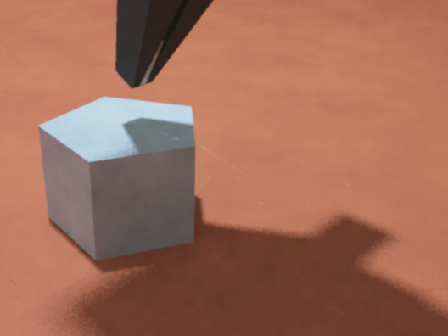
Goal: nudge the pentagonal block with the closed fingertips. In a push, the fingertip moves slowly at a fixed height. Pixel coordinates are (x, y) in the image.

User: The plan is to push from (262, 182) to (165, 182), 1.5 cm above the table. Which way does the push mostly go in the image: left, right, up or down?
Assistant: left

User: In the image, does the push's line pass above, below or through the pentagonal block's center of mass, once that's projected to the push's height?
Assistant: Through it

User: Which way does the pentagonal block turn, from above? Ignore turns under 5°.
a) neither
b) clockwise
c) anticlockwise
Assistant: a
